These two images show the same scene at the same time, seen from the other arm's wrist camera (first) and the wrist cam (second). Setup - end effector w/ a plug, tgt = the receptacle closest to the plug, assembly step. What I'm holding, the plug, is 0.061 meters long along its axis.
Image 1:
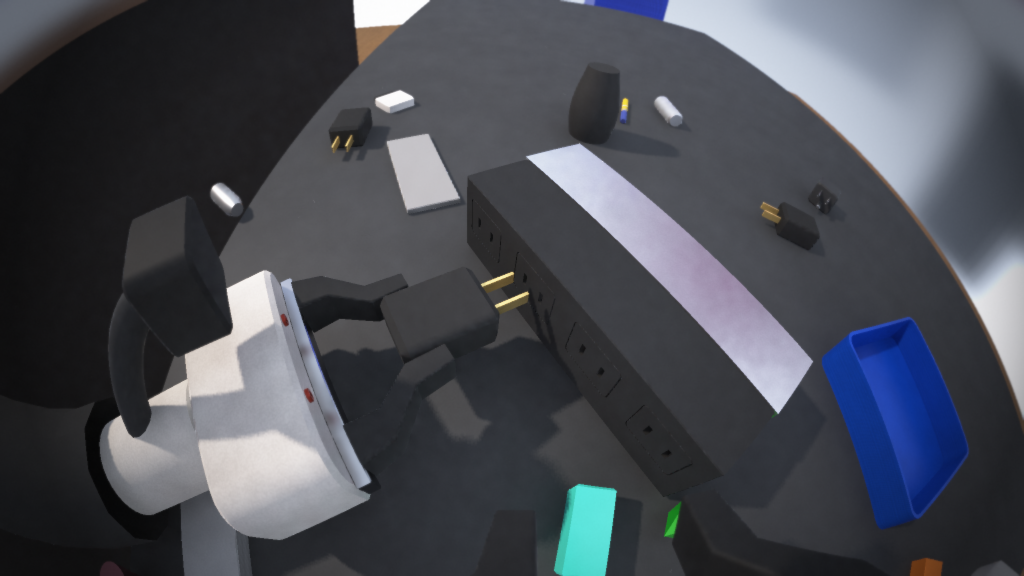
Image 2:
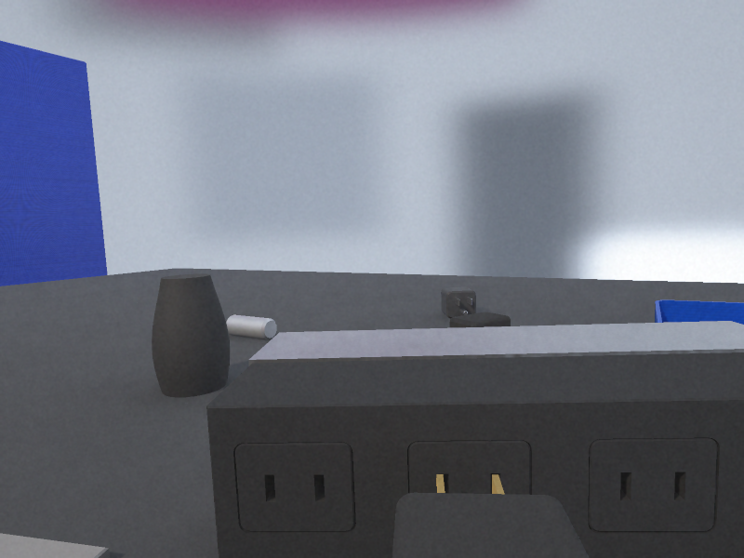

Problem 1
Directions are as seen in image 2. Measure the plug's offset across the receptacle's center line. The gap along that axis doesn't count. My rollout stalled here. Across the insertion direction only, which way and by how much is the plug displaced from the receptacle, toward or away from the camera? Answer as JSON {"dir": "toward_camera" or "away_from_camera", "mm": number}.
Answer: {"dir": "toward_camera", "mm": 4.1}
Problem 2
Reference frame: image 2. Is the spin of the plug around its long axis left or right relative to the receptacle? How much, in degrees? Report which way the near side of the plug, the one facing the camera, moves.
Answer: 0°
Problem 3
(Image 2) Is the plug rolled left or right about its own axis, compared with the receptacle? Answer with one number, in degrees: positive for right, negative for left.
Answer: 0
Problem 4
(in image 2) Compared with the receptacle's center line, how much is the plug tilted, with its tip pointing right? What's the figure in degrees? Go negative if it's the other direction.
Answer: 2
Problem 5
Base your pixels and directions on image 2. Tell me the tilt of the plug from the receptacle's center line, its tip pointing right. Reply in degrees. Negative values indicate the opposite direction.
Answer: 2
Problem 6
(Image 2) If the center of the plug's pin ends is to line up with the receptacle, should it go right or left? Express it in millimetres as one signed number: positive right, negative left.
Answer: 0.5
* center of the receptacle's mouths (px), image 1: [532, 288]
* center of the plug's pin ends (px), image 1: [520, 286]
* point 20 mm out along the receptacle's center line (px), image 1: [495, 306]
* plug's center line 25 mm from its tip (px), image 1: [470, 307]
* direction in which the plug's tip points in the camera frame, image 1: [0.85, -0.35, 0.40]
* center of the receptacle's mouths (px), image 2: [469, 487]
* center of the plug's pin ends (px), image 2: [467, 486]
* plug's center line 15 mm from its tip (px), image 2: [475, 526]
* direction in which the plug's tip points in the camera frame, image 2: [0.09, -0.11, 0.99]
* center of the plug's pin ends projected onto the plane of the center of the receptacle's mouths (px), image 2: [463, 472]
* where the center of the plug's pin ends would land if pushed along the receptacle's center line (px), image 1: [531, 281]
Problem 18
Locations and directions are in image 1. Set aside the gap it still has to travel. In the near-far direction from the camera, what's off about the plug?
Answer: It's too near the camera.
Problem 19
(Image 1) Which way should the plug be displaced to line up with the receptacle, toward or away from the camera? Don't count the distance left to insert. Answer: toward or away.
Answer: away
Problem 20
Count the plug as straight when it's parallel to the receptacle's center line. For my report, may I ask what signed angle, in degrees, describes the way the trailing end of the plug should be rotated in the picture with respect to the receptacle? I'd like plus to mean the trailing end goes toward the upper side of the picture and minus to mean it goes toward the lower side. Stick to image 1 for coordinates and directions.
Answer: -2°
